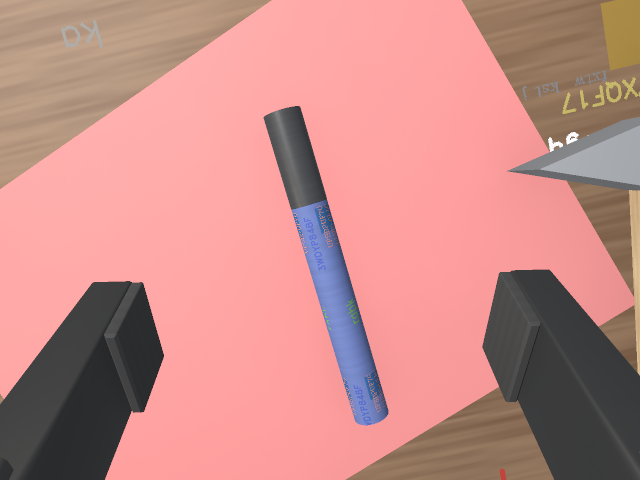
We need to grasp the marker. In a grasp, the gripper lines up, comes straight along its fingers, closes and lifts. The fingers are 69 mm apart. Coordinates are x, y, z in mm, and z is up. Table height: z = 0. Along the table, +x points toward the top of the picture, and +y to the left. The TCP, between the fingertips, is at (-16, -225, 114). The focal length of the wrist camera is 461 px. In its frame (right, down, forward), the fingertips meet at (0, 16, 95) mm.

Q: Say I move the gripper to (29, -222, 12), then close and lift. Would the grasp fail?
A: No.

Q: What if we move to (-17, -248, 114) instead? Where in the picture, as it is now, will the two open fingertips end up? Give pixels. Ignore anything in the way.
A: (268, 322) and (602, 313)

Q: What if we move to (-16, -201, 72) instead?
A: (125, 278) and (358, 271)

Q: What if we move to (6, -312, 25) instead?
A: (456, 196) and (632, 191)

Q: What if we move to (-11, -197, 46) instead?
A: (143, 246) and (340, 241)

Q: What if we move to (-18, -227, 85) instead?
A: (201, 294) and (456, 287)

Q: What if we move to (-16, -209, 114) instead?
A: (80, 320) and (415, 311)
